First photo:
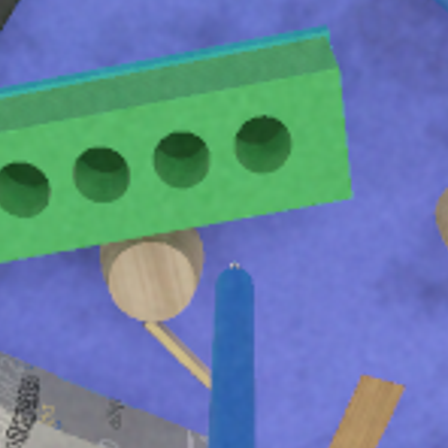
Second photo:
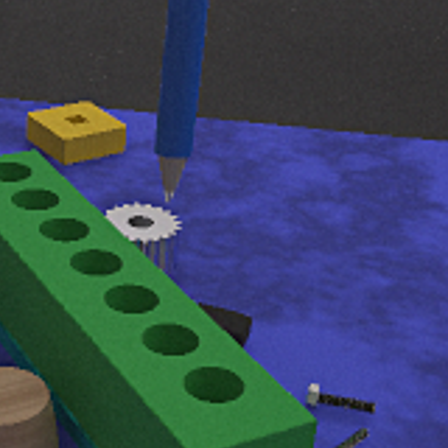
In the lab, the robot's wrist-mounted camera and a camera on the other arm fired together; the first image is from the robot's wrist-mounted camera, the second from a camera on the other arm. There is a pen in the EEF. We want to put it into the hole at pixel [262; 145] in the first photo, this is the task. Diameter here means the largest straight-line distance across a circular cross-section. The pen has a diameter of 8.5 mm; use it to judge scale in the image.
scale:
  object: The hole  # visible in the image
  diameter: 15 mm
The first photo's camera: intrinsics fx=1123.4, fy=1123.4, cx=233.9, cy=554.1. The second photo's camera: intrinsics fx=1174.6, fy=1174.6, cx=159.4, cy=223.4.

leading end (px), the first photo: (234, 264)
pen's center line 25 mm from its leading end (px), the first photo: (234, 309)
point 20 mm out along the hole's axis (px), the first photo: (269, 174)
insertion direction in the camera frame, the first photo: [-0.06, -0.63, 0.77]
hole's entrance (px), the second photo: (213, 384)
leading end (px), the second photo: (168, 202)
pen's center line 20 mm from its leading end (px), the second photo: (176, 118)
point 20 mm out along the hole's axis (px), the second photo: (221, 313)
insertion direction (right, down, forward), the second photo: [-0.07, 0.88, 0.46]
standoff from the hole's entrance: 45 mm
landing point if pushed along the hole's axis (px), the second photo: (154, 368)
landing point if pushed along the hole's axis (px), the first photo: (224, 190)
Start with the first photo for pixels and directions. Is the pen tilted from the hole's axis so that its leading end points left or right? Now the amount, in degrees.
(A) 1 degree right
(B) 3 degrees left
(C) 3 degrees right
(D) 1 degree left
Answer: C
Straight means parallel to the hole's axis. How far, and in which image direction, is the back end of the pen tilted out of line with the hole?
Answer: 3° to the left
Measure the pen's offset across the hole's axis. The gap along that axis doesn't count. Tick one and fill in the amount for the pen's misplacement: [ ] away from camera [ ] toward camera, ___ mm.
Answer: Away from camera, 10 mm
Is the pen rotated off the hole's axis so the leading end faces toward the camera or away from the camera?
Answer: away
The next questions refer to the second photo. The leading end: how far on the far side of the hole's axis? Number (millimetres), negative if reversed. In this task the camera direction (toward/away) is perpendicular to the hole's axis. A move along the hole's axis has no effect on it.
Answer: 4
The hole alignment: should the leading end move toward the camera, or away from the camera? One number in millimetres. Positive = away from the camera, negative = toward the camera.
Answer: -4
